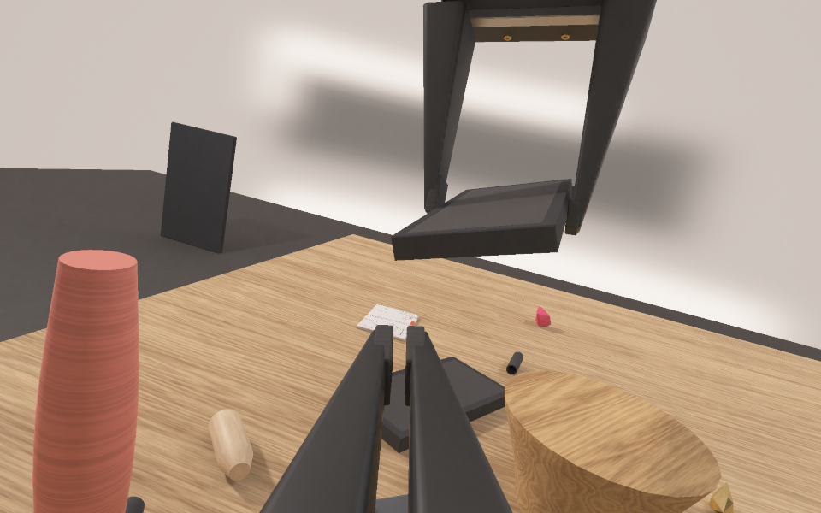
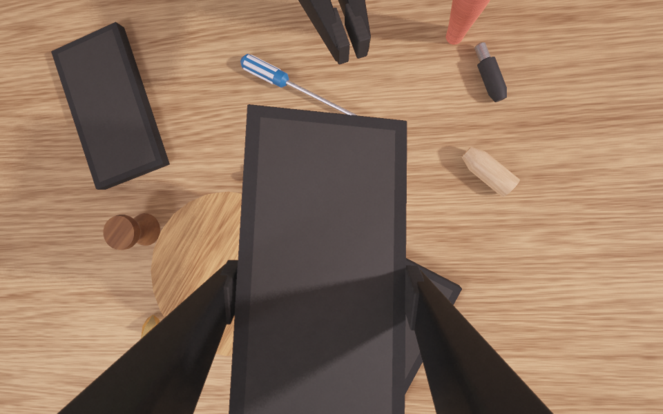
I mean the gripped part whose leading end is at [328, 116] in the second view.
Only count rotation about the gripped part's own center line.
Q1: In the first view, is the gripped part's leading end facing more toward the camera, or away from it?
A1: Toward
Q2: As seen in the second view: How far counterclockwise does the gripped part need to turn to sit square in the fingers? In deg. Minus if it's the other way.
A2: 11
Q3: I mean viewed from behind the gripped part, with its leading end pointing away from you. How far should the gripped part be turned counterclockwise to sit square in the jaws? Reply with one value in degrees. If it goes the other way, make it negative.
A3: 11
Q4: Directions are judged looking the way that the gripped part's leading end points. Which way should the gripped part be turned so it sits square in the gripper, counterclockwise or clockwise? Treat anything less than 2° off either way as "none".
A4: Counterclockwise
